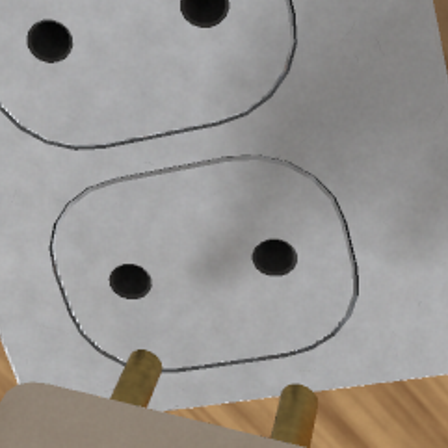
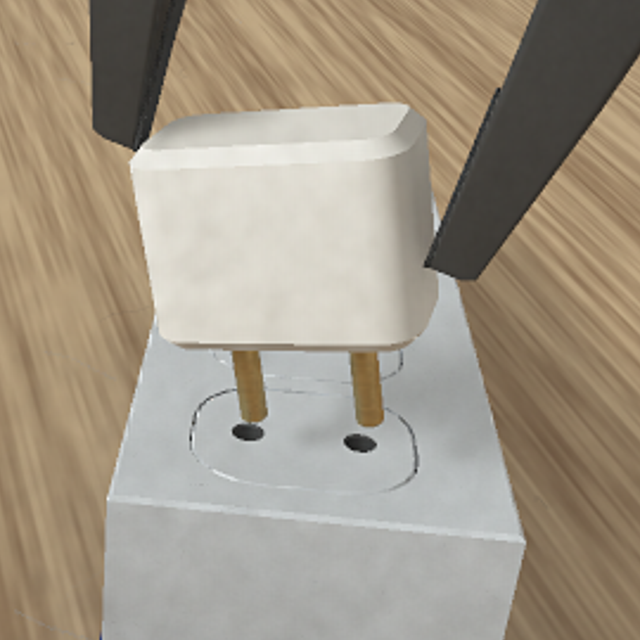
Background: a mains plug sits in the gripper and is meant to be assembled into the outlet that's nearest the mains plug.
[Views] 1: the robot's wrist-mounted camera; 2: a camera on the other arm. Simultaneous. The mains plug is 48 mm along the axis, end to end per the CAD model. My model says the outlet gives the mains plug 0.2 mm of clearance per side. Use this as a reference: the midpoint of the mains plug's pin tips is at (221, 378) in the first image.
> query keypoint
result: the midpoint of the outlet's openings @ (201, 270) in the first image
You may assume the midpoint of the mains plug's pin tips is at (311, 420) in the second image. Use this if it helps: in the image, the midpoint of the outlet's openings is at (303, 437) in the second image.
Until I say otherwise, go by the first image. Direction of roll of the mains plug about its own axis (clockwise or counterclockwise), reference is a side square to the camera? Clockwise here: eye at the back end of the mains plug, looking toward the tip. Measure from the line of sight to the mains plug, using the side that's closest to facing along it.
counterclockwise
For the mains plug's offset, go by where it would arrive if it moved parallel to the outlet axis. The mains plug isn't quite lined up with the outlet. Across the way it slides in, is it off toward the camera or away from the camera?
away
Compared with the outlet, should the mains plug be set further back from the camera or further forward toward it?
Further forward
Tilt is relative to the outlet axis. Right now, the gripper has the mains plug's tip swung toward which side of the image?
Right
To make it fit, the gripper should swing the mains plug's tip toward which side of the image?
Left
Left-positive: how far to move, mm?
2.8 mm
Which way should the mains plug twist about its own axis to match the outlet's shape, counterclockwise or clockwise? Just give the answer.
counterclockwise
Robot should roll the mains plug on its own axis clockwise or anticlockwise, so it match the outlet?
anticlockwise
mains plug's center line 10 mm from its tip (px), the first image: (201, 438)
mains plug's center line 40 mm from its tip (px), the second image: (281, 179)
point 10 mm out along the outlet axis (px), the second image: (310, 386)
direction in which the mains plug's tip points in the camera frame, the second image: [0.14, 0.91, 0.39]
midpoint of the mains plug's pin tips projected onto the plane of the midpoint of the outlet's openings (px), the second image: (305, 468)
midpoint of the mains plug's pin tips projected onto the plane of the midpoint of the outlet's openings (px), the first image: (221, 327)
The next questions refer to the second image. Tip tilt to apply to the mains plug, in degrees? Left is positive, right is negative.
+13°
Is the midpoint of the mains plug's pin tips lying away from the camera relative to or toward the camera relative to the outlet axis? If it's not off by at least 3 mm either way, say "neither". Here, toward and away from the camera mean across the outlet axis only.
toward
